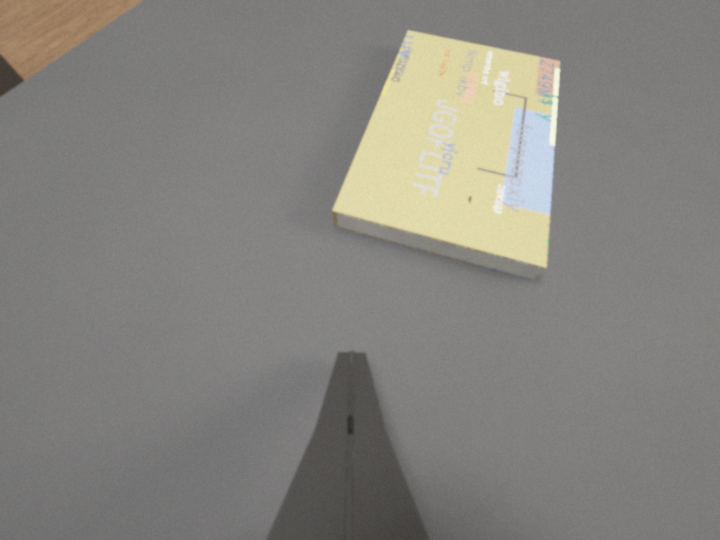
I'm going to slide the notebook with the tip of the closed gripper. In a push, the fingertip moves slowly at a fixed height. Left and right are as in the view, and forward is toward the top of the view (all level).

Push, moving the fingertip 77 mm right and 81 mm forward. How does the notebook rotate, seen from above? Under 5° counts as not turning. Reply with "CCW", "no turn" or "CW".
CCW
